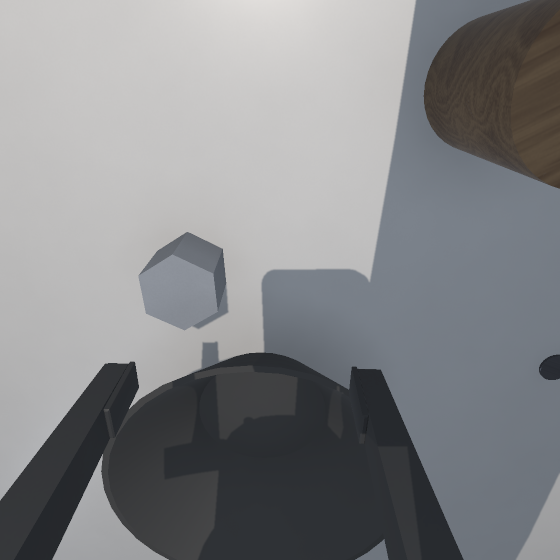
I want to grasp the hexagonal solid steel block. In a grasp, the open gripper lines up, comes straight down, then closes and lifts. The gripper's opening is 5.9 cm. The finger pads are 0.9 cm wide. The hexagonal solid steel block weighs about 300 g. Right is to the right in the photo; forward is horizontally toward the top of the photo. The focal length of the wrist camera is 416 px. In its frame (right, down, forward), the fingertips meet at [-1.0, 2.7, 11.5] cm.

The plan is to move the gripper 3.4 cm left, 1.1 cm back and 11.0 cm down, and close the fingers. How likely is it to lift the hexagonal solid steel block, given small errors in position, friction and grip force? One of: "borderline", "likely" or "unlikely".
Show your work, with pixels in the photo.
Open fingertips: [143, 258] and [254, 260]
Their height above the table: 1.4 cm
Way in: clear.
The fingers overlap it by 2.0 cm from their tips.
Width at the pads: 3.7 cm
Once gripped, the pads press on it head-on.
Weight: about 300 g
Center of mass: [186, 279], 1.1 cm horizontally from the middle of where it's gripped
The pads can hold that.
Answer: likely
